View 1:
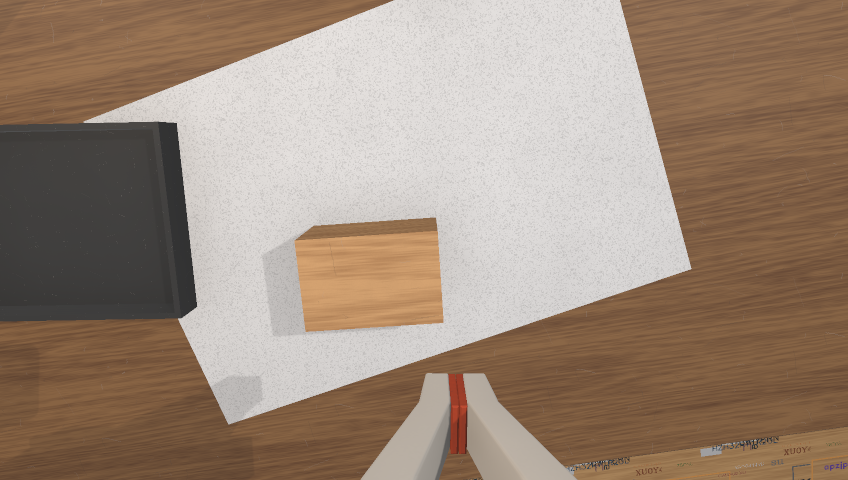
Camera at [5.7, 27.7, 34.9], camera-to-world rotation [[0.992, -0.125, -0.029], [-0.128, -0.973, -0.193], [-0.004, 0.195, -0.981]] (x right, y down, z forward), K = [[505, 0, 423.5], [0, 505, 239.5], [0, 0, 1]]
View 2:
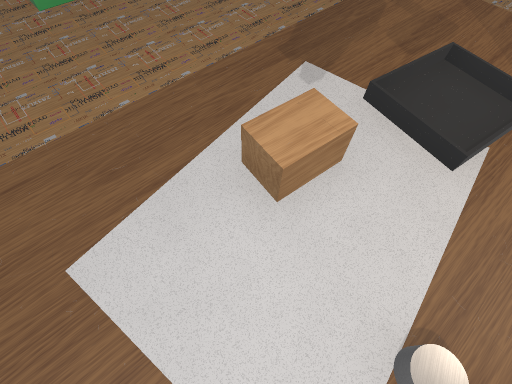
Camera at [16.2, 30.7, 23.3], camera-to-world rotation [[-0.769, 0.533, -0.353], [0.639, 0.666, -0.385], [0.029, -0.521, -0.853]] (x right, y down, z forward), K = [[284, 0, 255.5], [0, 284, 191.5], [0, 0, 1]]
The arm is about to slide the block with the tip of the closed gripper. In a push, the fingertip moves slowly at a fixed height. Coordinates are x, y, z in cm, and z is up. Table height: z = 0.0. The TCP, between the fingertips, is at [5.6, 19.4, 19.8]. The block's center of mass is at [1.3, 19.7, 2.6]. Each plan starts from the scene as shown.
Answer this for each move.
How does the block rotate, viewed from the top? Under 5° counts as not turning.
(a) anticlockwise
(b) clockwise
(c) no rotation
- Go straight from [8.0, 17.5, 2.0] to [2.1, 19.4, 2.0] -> c
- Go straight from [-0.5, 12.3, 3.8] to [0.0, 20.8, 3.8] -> b
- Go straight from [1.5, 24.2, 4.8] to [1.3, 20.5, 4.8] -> c
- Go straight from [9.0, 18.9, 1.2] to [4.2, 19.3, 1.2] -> c
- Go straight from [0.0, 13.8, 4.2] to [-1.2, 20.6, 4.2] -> b
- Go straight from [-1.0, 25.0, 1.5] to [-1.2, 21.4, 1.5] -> a
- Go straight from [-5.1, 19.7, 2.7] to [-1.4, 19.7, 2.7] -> c
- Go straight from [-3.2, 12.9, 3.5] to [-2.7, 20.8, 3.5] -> b
